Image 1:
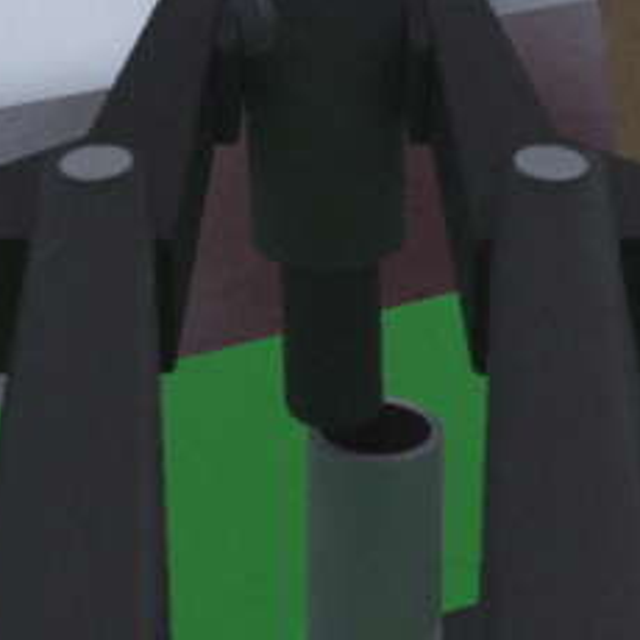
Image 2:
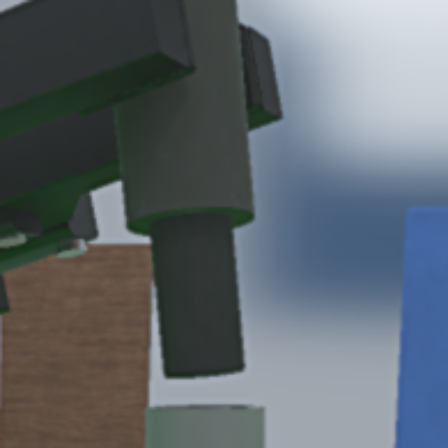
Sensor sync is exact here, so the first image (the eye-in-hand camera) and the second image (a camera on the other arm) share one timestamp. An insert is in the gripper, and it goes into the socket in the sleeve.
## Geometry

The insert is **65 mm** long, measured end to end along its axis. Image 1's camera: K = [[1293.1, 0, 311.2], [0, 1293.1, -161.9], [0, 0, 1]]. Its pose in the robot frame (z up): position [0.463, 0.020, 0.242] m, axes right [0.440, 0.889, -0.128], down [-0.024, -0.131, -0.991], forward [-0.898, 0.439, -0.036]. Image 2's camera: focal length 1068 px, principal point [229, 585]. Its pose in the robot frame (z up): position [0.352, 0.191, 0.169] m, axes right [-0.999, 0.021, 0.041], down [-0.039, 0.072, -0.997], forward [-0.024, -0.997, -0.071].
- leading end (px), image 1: [334, 402]
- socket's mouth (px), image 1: [375, 427]
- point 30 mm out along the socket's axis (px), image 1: [378, 118]
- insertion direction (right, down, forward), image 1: [-0.01, 1.00, 0.02]
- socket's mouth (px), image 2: [205, 406]
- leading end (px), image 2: [204, 374]
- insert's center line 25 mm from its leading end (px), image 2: [183, 146]
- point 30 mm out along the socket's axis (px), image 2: [202, 115]
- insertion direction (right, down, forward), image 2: [0.01, 0.98, 0.20]
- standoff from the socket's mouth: 3.4 mm
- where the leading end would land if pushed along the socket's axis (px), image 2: [204, 405]
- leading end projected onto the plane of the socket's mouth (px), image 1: [333, 437]
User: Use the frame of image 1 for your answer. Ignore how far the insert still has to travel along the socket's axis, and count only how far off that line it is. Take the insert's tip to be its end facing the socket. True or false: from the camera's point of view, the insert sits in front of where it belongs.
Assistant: True
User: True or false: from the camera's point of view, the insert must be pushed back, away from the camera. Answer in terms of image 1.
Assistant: True
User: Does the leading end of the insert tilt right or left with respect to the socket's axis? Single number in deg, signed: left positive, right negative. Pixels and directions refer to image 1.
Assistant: -2
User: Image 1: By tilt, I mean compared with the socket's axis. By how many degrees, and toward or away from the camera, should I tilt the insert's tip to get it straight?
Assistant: 6 degrees, toward the camera.
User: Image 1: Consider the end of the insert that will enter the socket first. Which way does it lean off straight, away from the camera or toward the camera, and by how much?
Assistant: Away from the camera, 6°
